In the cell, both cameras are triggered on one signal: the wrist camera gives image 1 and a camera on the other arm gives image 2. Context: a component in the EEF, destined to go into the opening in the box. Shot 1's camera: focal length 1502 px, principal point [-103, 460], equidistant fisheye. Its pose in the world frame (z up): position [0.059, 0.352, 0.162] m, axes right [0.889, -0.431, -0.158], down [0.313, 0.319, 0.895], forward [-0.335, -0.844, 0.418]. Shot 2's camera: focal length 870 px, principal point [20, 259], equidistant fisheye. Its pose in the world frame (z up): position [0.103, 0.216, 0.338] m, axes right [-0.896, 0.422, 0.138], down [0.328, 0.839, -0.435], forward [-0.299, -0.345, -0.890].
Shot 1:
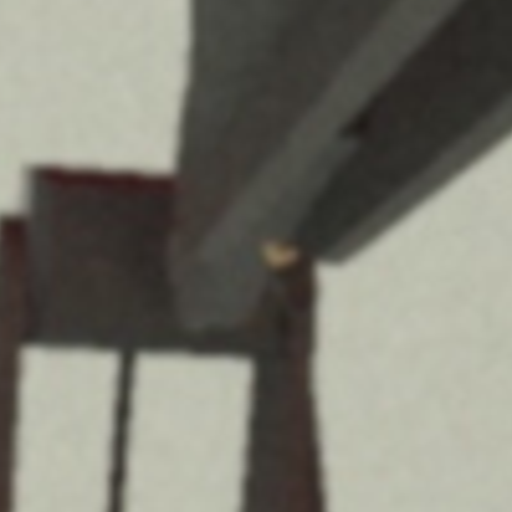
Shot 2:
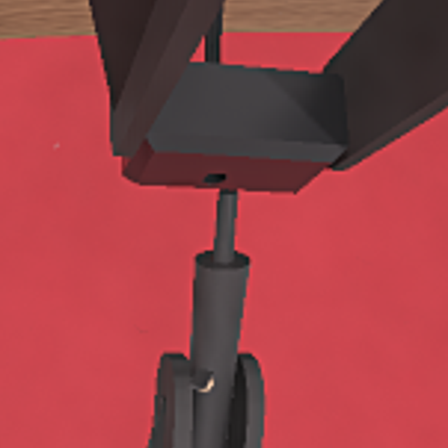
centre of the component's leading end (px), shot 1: [189, 312]
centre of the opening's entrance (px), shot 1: [185, 240]
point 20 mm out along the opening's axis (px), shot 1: [222, 249]
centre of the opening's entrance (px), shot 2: [215, 178]
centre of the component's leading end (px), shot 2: [228, 192]
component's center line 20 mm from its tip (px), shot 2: [218, 302]
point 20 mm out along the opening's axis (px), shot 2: [216, 285]
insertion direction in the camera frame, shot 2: [0.04, -0.98, 0.21]
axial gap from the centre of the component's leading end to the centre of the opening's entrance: 5.2 mm
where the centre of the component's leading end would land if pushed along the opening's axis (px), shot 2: [227, 163]
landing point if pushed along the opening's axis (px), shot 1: [180, 308]

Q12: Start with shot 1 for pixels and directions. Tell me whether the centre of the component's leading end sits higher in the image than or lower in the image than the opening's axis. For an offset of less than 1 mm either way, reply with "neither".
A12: lower

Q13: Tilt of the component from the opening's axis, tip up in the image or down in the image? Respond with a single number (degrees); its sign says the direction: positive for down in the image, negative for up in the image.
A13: 27.8

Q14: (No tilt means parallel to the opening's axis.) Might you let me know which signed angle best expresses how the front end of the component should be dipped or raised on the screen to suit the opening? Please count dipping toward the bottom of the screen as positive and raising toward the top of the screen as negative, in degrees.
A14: -27.8°

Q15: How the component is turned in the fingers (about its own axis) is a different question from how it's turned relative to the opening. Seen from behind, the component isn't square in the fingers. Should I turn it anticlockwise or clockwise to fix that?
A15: clockwise

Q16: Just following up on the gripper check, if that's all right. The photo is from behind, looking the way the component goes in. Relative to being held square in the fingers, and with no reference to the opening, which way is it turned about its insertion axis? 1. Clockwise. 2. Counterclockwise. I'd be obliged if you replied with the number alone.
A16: 2

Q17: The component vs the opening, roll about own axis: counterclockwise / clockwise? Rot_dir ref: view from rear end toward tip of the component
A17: counterclockwise

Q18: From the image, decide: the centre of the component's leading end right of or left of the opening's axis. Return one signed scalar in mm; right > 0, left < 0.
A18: -0.5

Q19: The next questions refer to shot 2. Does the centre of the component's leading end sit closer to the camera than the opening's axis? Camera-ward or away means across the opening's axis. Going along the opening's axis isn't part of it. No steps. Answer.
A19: yes

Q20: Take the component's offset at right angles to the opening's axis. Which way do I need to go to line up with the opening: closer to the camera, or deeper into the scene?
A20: Deeper into the scene.
